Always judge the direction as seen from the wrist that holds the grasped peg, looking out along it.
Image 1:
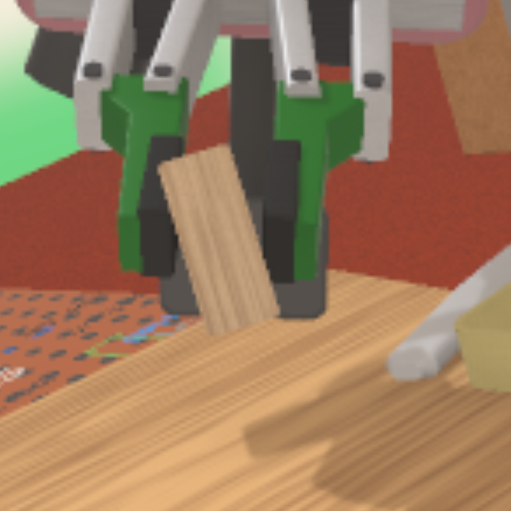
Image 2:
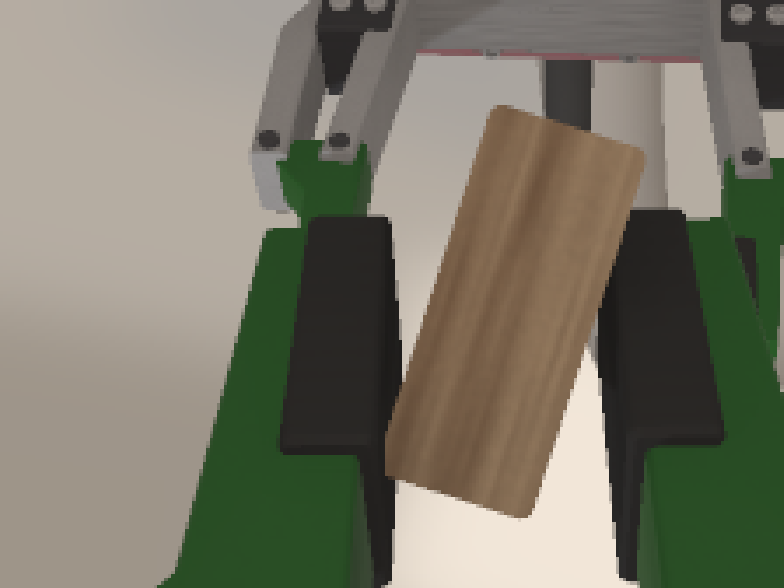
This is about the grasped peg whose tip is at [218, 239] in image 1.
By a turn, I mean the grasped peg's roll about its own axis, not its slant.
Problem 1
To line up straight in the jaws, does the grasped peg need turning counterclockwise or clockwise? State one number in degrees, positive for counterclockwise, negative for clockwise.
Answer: 19
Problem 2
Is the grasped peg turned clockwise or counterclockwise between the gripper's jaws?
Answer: Clockwise
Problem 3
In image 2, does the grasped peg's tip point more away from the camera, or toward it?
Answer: Away
